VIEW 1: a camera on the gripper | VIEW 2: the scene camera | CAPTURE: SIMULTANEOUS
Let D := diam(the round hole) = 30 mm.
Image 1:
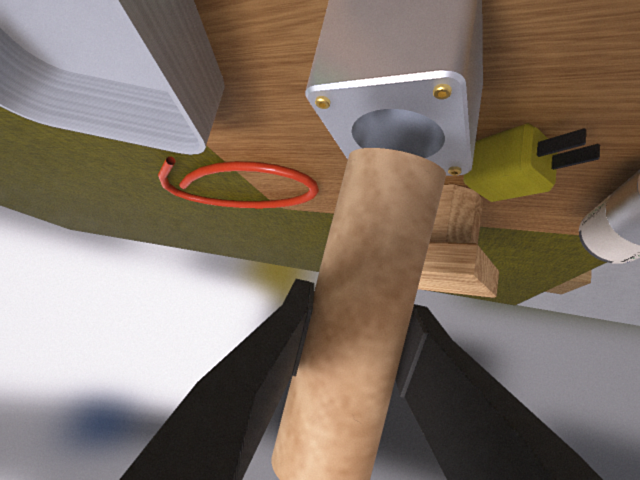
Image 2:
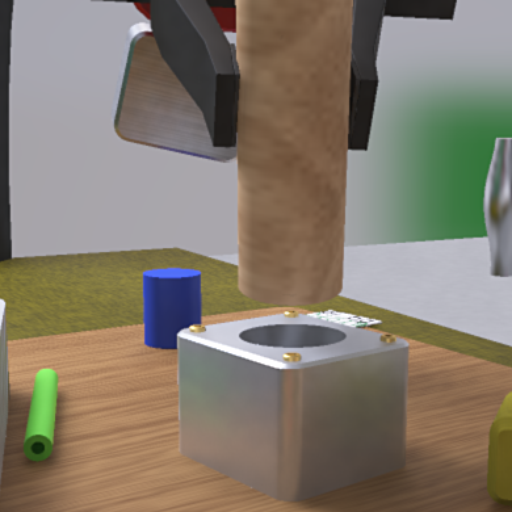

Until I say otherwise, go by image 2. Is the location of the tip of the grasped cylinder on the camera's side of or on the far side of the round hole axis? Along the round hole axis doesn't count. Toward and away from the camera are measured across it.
Far side

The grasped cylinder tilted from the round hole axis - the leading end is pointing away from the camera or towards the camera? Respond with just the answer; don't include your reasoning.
Away

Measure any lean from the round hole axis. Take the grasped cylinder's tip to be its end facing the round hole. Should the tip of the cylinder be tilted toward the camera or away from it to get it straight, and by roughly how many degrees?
Toward the camera, 12°

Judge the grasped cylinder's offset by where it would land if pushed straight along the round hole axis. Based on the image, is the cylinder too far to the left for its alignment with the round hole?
Yes
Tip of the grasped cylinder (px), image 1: (396, 166)
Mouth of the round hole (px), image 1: (396, 137)
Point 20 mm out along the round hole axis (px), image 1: (386, 194)
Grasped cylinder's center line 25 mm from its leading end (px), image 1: (375, 247)
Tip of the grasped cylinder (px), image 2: (290, 285)
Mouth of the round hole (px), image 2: (292, 335)
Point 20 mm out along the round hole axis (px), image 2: (293, 264)
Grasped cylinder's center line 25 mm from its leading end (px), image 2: (291, 200)
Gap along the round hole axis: 13 mm
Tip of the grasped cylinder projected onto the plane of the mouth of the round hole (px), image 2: (290, 330)
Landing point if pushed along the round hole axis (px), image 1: (403, 128)

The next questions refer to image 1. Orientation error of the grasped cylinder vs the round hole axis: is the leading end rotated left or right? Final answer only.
Right

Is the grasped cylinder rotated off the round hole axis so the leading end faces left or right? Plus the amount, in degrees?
Right, 4 degrees
